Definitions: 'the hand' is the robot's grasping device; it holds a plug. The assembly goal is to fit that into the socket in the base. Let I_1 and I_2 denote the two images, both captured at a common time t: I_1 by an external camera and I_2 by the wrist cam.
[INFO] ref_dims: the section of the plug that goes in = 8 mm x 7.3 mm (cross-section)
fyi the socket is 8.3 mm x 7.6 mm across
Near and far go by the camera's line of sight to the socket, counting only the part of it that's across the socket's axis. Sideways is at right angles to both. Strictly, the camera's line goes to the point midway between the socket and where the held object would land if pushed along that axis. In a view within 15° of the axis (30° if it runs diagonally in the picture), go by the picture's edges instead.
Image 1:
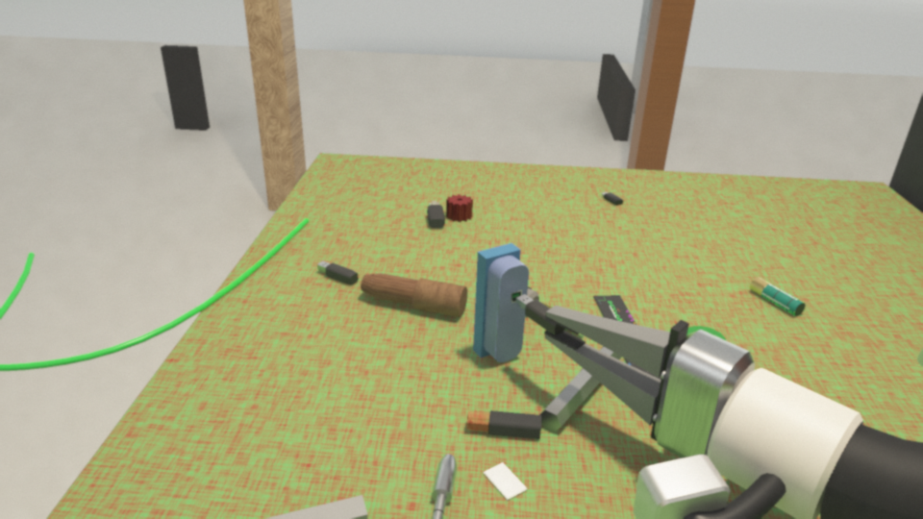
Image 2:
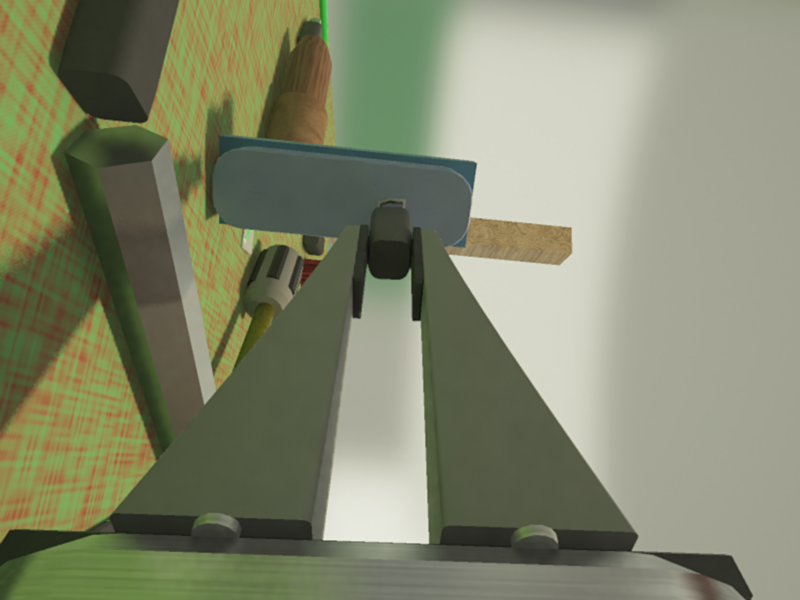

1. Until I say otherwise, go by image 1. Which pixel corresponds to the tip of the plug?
(520, 299)
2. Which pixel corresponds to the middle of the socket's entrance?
(516, 296)
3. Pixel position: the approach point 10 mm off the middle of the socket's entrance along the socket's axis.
(524, 303)
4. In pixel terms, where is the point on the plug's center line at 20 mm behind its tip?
(538, 312)
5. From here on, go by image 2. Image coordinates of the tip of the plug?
(390, 215)
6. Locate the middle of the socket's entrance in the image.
(390, 213)
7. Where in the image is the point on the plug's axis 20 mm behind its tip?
(390, 233)
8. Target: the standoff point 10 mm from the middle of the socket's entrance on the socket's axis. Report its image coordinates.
(390, 218)
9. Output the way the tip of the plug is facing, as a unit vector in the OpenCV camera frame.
[-0.01, -0.40, 0.91]
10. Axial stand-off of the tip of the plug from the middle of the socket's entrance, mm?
5.1 mm
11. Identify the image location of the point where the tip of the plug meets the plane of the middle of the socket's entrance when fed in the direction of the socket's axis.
(390, 213)
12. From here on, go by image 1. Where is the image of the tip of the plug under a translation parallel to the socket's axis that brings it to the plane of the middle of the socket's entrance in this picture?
(516, 296)
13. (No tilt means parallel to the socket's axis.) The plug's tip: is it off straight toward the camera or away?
Toward, by 4°.
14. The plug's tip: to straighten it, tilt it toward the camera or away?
Away, by 4°.
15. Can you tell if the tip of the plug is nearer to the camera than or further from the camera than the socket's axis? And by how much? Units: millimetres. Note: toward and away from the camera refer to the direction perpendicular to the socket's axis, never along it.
0.0 mm
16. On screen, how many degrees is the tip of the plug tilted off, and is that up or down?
4°, down
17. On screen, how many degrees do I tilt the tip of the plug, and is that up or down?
4°, up
